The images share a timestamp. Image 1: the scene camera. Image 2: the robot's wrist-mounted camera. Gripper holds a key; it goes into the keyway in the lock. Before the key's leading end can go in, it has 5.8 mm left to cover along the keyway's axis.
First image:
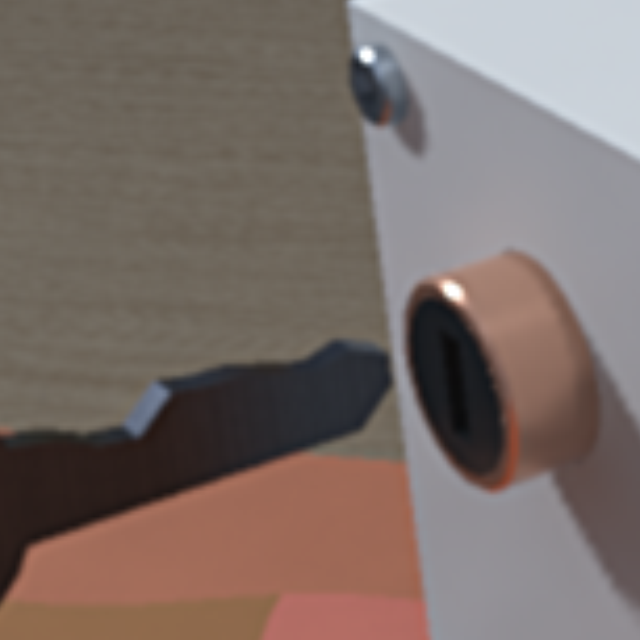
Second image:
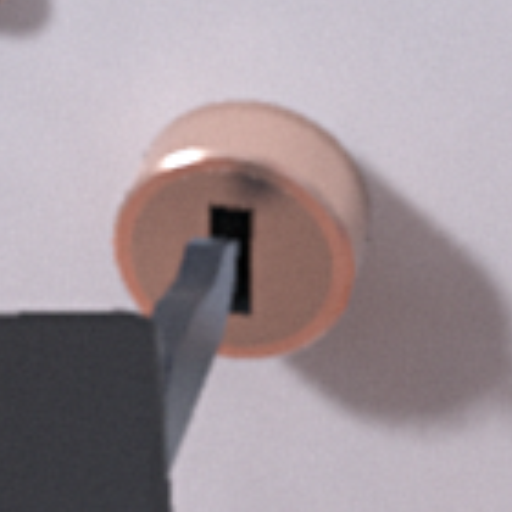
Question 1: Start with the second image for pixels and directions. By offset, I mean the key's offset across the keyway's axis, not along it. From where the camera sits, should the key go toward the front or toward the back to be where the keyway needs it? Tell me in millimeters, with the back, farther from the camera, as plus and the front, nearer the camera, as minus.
+3.9 mm

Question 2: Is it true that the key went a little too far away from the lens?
No

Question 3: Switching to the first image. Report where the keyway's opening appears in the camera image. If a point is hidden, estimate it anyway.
(456, 386)

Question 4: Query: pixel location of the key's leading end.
(383, 362)

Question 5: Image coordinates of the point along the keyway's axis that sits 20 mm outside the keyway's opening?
(217, 469)

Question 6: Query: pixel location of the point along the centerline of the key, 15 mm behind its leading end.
(200, 425)

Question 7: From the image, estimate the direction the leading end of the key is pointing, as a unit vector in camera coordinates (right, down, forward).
[0.81, -0.28, 0.51]

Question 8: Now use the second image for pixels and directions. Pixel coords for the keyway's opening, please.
(230, 260)

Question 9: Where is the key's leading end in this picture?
(215, 255)

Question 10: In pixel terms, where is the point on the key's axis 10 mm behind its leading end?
(181, 337)

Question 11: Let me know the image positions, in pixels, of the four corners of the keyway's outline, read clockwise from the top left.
(209, 203), (254, 208), (251, 316), (207, 310)

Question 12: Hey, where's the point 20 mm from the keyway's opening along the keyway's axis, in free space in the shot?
(163, 427)

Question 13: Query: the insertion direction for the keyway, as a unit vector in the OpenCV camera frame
[0.26, -0.52, 0.82]

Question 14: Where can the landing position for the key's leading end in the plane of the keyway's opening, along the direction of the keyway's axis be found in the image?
(233, 211)

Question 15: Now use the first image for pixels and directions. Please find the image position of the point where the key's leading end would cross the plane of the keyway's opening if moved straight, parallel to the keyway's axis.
(451, 339)

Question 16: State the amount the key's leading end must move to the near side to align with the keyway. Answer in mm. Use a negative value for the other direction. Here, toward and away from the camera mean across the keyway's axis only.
-2.0

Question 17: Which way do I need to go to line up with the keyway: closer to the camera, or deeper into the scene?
Deeper into the scene.
